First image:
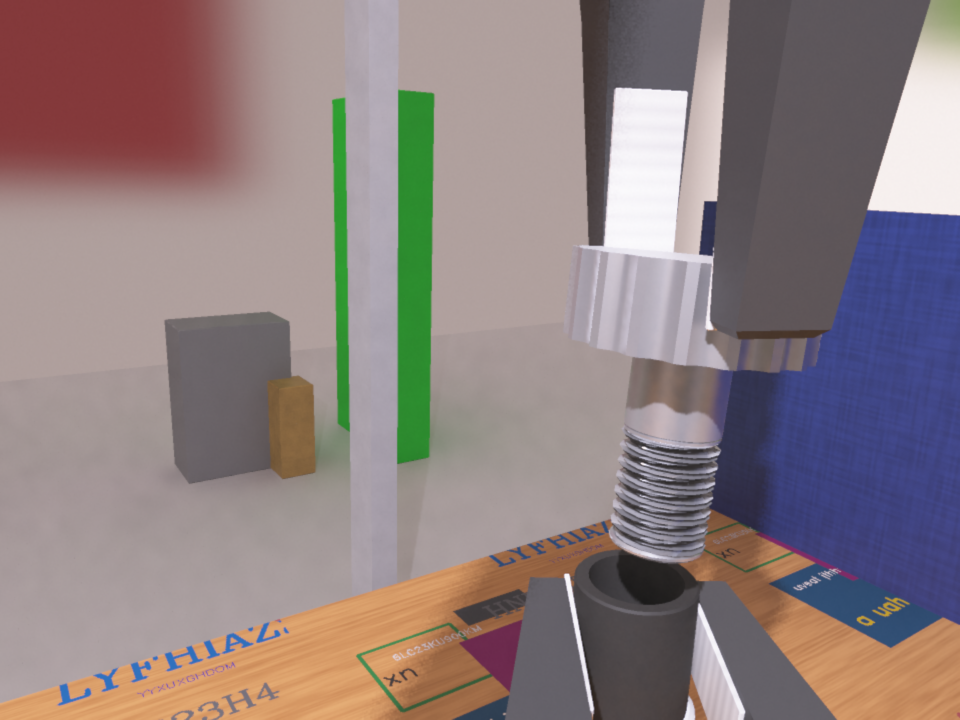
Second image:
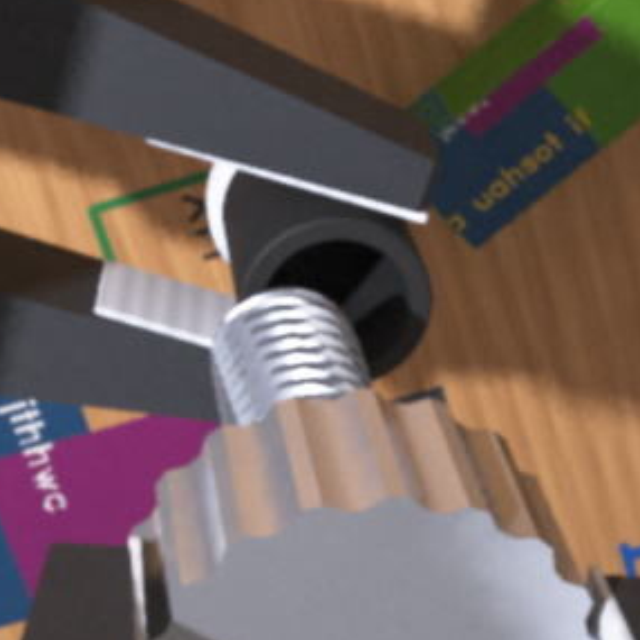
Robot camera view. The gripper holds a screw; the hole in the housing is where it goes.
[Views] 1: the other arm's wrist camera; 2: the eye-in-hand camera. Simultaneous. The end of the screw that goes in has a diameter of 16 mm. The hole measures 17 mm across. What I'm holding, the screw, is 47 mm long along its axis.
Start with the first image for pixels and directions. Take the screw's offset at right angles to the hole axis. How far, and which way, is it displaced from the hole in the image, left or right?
2.6 mm right

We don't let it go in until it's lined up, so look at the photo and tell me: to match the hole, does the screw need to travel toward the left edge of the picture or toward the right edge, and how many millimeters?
Toward the left edge, 2.6 mm

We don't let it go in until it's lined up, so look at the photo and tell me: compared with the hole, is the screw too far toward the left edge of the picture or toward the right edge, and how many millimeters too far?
Toward the right edge, 2.6 mm

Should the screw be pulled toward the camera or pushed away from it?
pushed

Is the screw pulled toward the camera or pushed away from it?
pulled

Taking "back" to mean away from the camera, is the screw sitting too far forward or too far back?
too far forward

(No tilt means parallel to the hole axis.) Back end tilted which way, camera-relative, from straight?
Away from the camera.

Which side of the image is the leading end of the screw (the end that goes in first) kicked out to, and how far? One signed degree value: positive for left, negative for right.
3°

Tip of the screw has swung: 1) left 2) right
1

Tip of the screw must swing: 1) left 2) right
2
